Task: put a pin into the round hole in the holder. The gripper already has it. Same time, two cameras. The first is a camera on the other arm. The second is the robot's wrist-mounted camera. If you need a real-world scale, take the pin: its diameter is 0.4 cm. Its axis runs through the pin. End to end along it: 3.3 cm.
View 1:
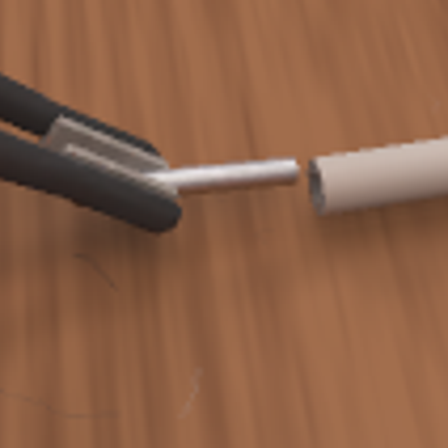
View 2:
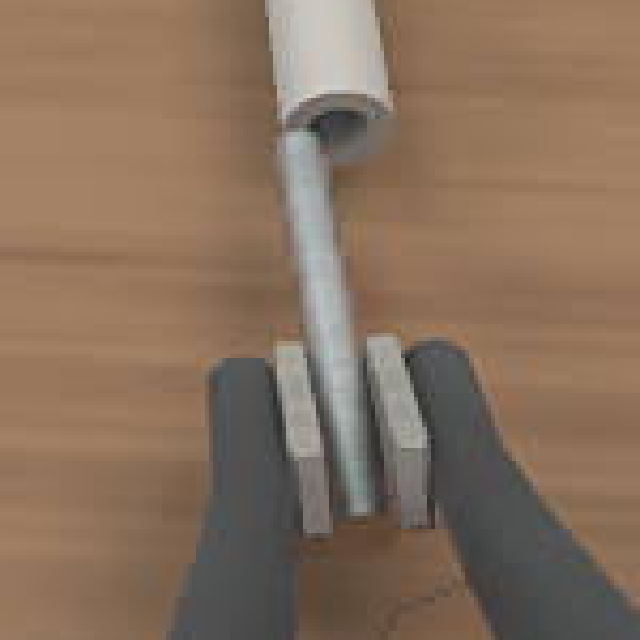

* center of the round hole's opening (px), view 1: (315, 187)
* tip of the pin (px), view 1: (293, 171)
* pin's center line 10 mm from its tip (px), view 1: (228, 177)
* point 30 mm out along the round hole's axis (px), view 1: (114, 219)
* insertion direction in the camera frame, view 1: [0.96, -0.16, 0.23]
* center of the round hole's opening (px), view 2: (338, 130)
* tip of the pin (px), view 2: (298, 151)
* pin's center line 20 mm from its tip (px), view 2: (336, 368)
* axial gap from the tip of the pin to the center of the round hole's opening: 2 mm
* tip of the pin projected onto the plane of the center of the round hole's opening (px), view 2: (295, 125)
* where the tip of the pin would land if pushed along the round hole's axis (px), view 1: (309, 168)

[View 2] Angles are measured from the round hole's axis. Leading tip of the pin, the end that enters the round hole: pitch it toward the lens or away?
Toward the lens

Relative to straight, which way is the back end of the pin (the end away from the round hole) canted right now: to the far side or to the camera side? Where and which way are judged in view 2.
Camera side

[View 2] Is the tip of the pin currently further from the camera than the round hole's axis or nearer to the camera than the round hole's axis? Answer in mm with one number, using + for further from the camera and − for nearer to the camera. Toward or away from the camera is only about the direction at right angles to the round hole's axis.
-1

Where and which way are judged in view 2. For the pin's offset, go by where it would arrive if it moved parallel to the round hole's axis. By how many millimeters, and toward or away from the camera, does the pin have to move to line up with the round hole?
1 mm away from the camera.

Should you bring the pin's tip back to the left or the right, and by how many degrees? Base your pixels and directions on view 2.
The right, 2°

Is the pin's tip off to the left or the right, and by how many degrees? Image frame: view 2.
The left, 2°

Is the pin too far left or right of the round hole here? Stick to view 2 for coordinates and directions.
left

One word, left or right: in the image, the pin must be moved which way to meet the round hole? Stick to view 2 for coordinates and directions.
right

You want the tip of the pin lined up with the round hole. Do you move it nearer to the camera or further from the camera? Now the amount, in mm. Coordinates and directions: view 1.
2 mm nearer

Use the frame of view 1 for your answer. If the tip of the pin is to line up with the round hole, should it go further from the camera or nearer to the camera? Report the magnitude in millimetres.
2 mm nearer
